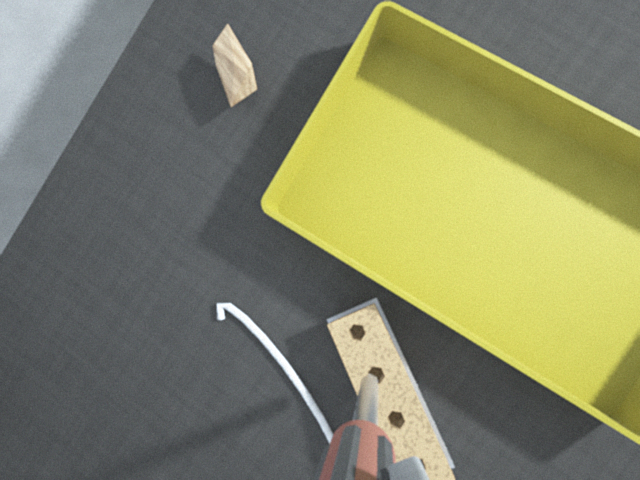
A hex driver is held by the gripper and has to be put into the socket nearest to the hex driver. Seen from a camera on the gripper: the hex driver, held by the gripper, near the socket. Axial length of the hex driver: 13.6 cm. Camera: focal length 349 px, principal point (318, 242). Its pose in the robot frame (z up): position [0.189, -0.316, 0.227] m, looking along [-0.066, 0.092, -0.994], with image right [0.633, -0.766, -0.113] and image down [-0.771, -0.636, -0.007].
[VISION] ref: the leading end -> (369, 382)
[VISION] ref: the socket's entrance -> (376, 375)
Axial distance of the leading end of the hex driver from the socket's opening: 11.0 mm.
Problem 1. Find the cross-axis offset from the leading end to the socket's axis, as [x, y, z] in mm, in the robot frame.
[3.1, -1.7, 0.0]
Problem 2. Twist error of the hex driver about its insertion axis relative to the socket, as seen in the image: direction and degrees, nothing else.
clockwise 18°
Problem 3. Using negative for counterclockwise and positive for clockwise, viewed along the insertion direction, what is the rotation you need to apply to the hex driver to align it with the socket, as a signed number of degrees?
-18°
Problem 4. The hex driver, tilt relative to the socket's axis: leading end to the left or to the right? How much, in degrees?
0°
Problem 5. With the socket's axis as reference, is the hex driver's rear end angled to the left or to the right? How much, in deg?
0°
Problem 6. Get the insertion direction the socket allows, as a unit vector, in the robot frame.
[-0.06, -0.12, -0.99]
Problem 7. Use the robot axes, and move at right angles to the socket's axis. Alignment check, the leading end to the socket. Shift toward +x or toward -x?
+x
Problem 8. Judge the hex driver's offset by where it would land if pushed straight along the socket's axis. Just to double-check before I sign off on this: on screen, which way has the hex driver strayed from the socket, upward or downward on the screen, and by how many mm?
Downward, 1 mm
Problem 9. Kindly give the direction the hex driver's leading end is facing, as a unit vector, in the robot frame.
[-0.05, -0.12, -0.99]
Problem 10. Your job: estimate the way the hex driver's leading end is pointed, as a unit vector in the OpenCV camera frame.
[0.17, 0.12, 0.98]
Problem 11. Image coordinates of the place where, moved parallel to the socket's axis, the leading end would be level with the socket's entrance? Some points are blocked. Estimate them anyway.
(370, 377)
